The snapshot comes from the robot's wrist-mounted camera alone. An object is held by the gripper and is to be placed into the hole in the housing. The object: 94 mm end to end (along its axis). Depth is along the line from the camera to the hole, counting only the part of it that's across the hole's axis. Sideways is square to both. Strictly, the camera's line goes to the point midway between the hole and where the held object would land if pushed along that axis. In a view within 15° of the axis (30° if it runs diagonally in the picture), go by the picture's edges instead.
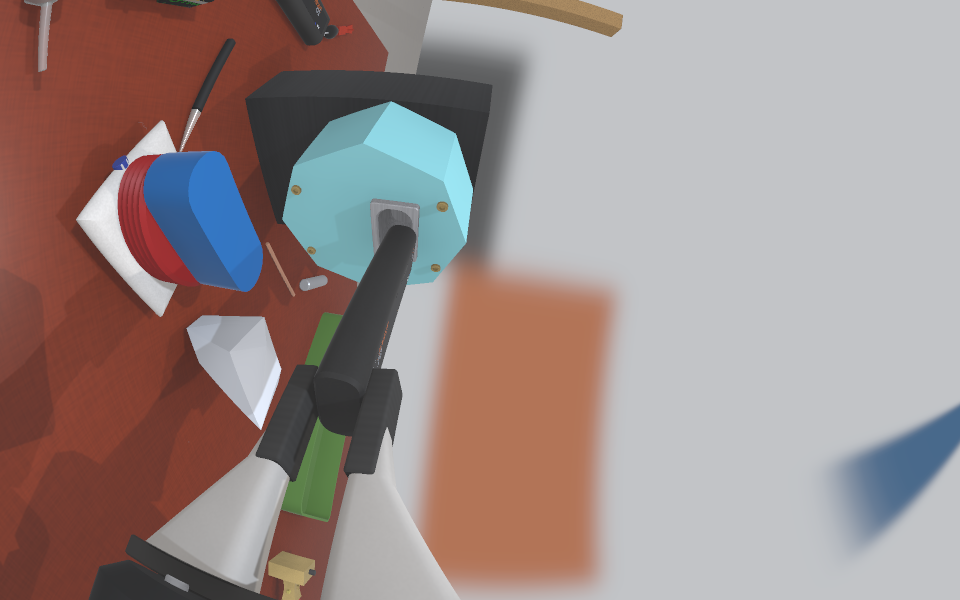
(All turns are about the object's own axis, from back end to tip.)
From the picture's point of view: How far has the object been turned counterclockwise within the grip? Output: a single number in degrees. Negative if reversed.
-14

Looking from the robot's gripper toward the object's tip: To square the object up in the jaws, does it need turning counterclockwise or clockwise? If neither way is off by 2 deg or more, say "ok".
Counterclockwise
